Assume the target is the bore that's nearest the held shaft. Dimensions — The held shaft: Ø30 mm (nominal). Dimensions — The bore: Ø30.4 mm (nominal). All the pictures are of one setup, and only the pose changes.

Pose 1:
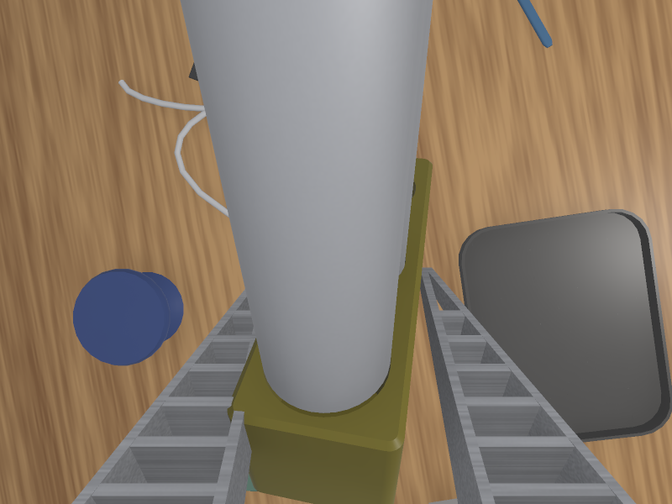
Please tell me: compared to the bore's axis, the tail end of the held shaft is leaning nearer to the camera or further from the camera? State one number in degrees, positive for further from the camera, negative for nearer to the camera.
0

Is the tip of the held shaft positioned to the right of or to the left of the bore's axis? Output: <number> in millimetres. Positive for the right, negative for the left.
0

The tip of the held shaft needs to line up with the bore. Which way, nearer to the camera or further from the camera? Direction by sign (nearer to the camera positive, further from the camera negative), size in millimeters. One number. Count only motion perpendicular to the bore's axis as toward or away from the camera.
0
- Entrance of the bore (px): (326,357)
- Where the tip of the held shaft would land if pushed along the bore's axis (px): (326,357)
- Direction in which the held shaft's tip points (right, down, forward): [0.02, 0.74, 0.67]

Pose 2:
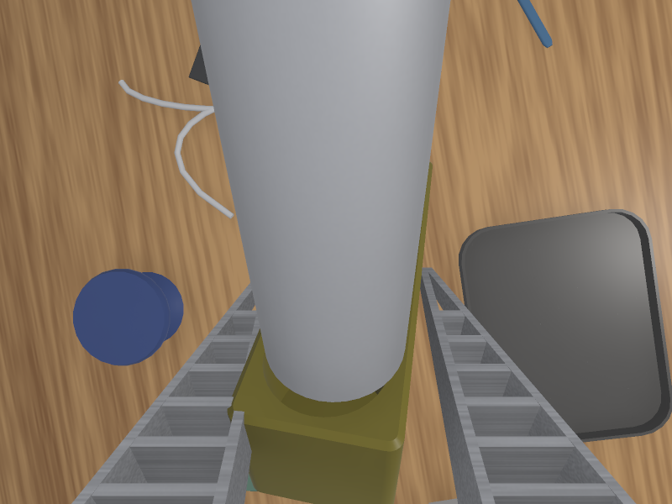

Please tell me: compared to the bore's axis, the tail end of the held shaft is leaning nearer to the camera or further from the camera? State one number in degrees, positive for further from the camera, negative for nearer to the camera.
0

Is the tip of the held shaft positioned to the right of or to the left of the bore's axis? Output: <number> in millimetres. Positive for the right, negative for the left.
2

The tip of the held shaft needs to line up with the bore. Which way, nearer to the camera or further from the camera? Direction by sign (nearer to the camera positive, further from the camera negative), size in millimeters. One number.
-4
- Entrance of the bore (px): (326,357)
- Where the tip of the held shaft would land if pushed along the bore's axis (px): (336,369)
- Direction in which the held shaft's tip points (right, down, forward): [0.02, 0.74, 0.67]

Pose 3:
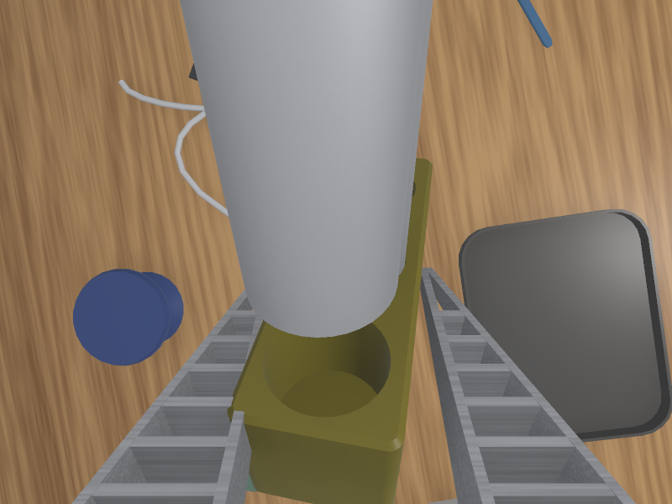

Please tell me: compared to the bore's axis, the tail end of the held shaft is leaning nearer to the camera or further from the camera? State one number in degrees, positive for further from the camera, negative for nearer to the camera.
0

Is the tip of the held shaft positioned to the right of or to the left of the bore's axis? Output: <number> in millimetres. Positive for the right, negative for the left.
0

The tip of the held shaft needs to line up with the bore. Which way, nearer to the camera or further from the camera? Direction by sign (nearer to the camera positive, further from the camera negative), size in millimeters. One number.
0
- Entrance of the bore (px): (326,357)
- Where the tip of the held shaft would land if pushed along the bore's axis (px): (326,357)
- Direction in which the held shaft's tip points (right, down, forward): [0.02, 0.74, 0.67]

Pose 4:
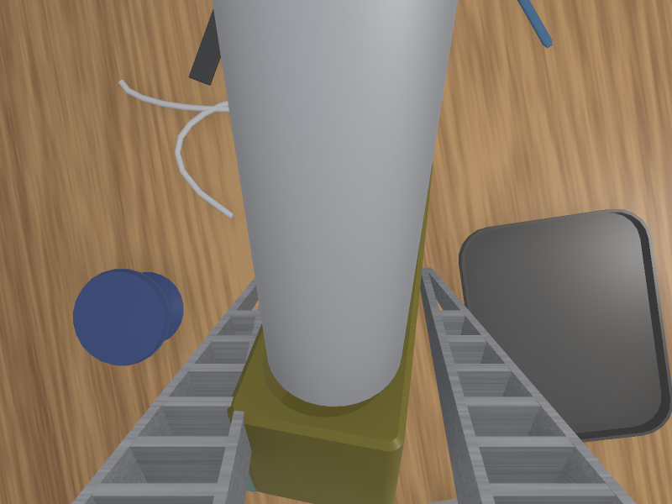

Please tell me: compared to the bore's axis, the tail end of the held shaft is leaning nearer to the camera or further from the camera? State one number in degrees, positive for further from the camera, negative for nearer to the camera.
1

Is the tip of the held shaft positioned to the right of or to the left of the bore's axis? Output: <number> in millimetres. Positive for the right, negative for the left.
2

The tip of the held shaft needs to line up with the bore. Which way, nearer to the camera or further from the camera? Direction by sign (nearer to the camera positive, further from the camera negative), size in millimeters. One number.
-2
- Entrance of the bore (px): (326,357)
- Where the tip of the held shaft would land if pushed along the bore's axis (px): (335,364)
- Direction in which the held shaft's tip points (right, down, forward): [-0.01, 0.76, 0.65]

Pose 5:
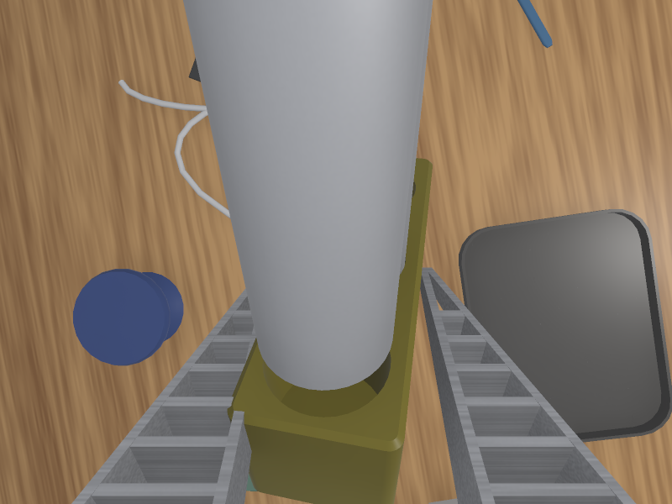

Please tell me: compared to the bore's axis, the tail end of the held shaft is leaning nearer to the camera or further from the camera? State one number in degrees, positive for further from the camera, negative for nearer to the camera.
0

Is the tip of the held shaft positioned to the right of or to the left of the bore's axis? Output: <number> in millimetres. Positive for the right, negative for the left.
0

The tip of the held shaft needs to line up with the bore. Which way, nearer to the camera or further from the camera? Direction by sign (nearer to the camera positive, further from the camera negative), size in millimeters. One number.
0
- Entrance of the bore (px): (326,357)
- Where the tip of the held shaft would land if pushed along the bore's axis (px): (327,357)
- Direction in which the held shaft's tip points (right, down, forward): [0.01, 0.74, 0.67]

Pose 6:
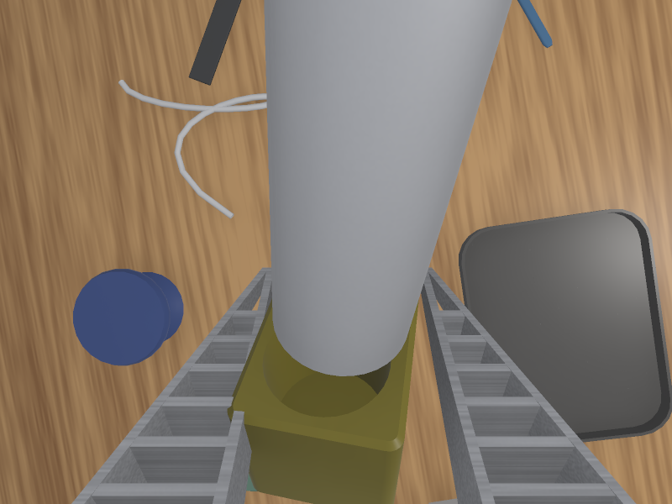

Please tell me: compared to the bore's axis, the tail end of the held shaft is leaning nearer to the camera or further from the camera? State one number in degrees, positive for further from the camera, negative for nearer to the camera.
-2

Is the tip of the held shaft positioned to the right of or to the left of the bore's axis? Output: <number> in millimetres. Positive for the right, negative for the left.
4

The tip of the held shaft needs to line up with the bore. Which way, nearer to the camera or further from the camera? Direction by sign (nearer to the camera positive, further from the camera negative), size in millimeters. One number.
2
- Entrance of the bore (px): (326,357)
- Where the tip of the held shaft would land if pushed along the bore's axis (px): (342,350)
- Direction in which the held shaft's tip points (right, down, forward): [-0.08, 0.72, 0.69]

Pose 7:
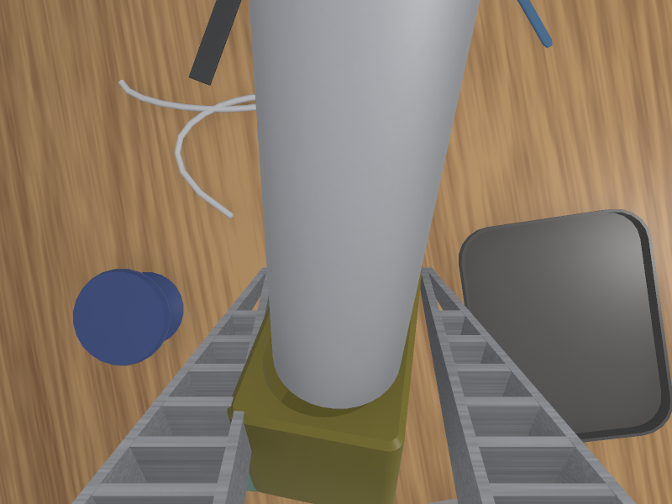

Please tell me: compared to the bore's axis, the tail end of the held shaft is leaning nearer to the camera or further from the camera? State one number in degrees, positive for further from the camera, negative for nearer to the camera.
2

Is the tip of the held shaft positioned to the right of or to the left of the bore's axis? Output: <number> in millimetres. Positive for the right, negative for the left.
3

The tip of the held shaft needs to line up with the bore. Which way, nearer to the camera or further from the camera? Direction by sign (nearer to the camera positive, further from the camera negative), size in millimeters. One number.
0
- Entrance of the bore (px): (326,357)
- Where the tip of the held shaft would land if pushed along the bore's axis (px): (337,356)
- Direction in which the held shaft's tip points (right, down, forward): [-0.05, 0.77, 0.64]

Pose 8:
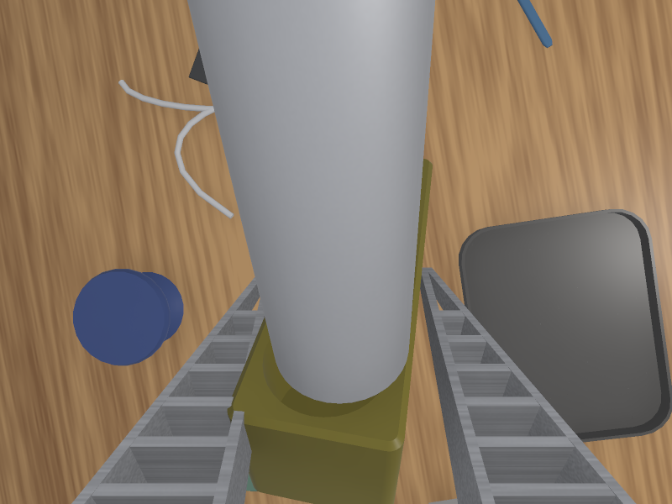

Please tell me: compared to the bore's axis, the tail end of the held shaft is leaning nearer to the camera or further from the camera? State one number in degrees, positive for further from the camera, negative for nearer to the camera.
1

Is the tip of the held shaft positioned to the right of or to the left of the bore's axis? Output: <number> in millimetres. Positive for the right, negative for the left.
3

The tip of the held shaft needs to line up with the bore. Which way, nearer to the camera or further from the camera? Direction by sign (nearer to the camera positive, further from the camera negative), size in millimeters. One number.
-2
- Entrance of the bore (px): (326,357)
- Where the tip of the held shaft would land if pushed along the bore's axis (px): (341,362)
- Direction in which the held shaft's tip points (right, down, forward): [0.05, 0.75, 0.66]
